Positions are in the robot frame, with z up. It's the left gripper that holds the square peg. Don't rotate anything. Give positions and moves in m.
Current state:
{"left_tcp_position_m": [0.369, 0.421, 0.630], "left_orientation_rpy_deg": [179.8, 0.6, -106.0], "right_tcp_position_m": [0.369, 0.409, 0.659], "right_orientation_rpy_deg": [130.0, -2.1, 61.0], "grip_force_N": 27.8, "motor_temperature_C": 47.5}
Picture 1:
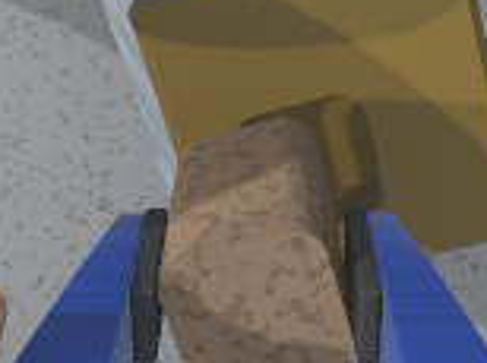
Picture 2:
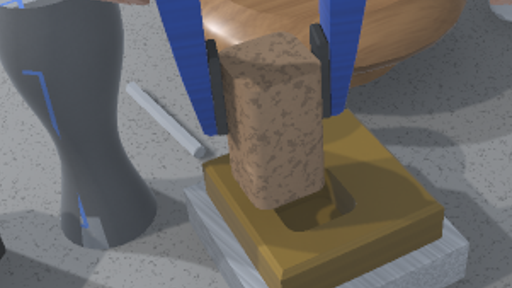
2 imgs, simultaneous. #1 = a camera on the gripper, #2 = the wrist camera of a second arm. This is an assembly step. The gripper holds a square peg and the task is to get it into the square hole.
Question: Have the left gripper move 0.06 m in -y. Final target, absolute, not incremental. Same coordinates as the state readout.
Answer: [0.369, 0.361, 0.630]

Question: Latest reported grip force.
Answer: 27.8 N

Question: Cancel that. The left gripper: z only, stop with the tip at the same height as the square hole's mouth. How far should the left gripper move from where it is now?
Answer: [0.000, 0.000, -0.008]
